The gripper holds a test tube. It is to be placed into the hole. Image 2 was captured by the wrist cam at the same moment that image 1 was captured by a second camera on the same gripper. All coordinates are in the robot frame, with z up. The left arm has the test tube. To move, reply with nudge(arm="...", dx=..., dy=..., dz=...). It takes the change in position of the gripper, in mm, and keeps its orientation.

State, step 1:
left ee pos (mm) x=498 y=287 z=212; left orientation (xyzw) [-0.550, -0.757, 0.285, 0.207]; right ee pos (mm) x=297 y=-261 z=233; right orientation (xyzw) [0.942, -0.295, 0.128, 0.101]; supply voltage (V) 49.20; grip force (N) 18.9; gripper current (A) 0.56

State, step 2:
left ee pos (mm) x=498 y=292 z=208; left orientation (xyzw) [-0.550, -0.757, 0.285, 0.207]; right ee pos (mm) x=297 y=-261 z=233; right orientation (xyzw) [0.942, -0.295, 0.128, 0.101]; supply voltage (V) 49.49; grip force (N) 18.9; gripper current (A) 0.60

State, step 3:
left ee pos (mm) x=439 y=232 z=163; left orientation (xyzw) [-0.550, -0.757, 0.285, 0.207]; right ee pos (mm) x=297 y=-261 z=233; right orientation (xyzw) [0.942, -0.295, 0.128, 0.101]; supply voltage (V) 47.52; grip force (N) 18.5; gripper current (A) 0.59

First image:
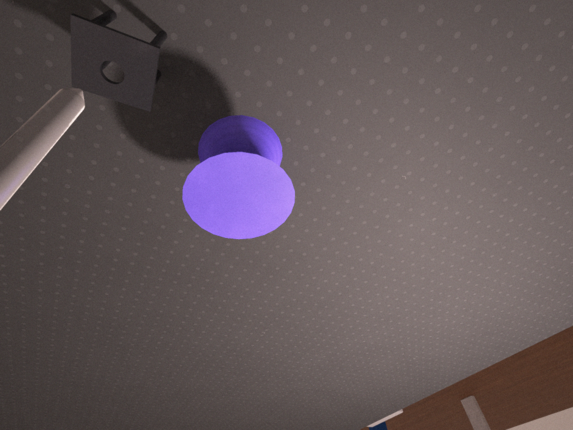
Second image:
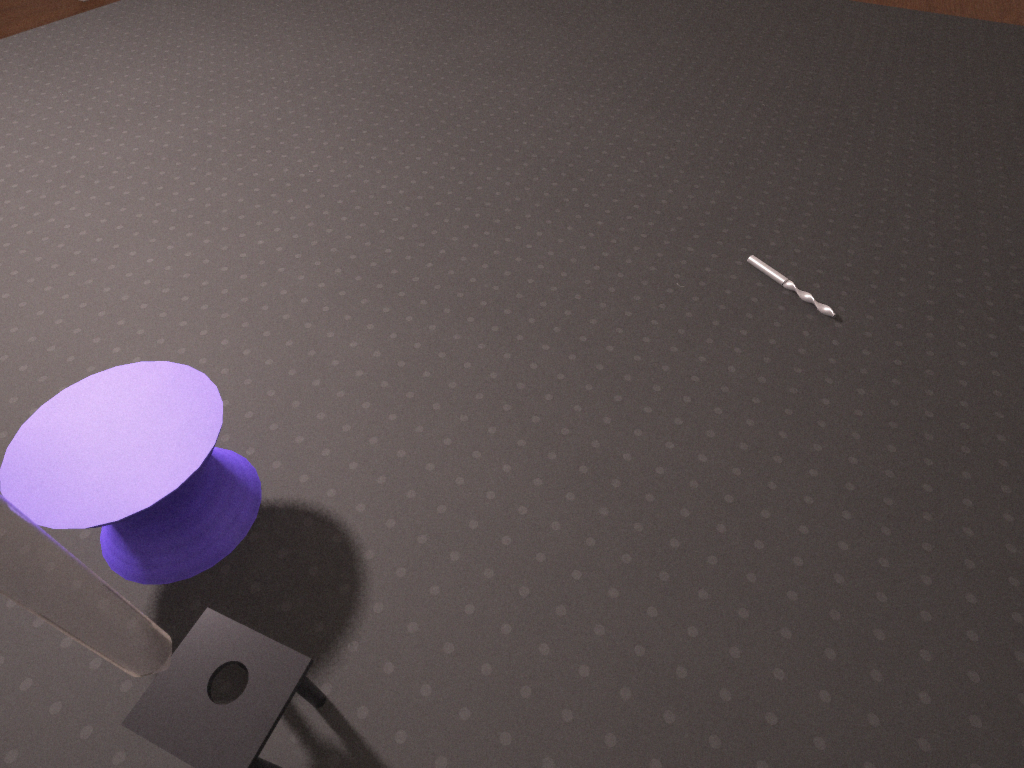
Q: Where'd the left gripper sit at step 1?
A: x=498 y=287 z=212

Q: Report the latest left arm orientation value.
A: [-0.550, -0.757, 0.285, 0.207]

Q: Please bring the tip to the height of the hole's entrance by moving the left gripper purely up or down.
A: nudge(arm="left", dx=0, dy=0, dz=-38)
